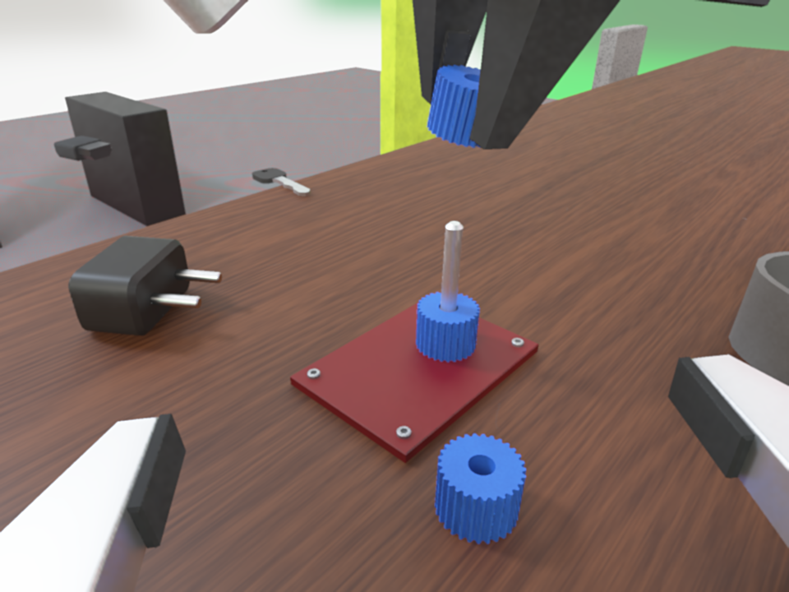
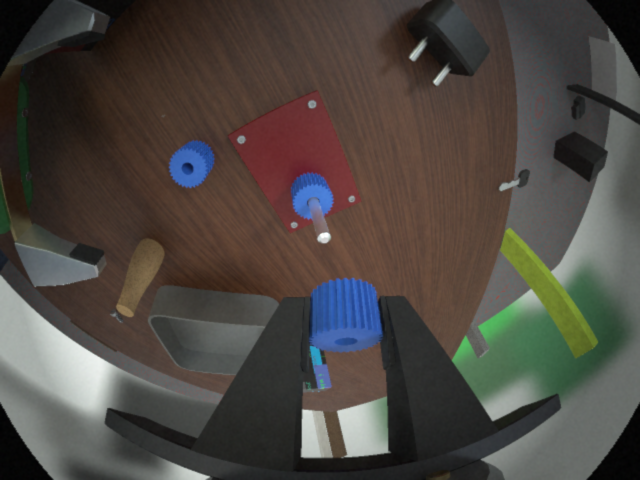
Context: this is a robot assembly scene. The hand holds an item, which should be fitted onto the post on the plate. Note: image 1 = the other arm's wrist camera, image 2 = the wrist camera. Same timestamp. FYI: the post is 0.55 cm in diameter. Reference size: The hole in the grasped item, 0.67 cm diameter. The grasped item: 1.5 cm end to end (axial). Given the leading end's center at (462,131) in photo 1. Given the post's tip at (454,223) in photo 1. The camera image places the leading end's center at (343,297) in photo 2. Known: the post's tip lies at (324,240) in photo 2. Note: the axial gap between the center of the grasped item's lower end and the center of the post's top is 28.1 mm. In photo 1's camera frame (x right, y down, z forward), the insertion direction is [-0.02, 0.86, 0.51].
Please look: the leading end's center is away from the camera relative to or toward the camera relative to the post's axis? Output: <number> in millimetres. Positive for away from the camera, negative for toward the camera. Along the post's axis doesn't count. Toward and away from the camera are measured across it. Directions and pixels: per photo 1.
1.1
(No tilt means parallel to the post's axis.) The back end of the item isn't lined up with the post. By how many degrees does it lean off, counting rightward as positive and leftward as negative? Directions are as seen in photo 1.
+9°
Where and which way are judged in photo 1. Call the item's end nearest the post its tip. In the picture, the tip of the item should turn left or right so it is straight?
right
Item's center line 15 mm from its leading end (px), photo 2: (345,340)
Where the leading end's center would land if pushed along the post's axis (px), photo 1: (456,222)
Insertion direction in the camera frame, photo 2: [-0.18, -0.63, 0.76]
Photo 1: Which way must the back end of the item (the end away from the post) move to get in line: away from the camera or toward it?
Away from the camera
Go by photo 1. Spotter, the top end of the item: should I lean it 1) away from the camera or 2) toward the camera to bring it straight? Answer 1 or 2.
1
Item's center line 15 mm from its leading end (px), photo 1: (475,79)
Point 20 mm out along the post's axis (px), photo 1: (459,160)
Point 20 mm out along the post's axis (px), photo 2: (336,277)
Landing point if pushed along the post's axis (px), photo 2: (326,241)
